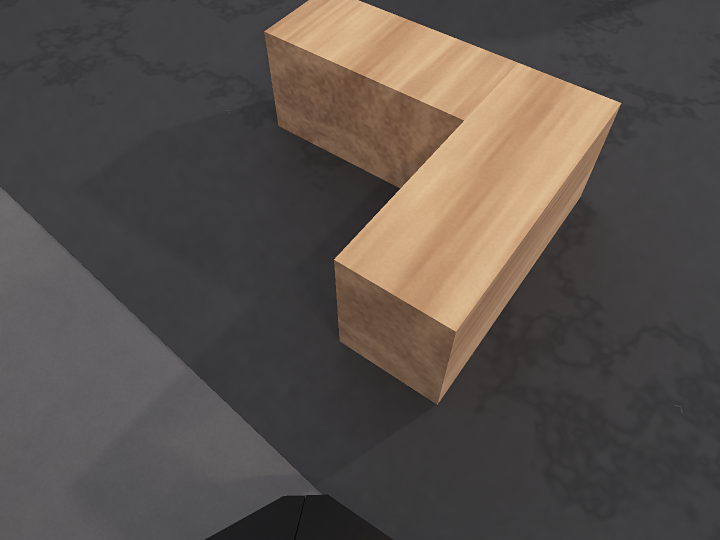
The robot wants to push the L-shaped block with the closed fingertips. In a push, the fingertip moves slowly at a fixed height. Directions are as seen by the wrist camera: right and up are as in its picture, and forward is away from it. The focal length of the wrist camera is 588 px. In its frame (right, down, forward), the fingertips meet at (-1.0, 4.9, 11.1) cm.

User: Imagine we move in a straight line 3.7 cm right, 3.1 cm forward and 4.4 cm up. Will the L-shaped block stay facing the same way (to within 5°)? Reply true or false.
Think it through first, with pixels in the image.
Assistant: The push goes from (307, 531) to (471, 294).
In the image, it goes mostly up.
The center of mass is at (434, 161). Projected to the push's height, it's at (431, 178).
The push's line passes right of the center of mass.
Pushing up, right of the center of mass, turns it counterclockwise.
Answer: false

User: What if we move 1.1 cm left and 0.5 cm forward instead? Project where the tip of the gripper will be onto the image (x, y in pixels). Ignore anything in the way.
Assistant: (253, 519)
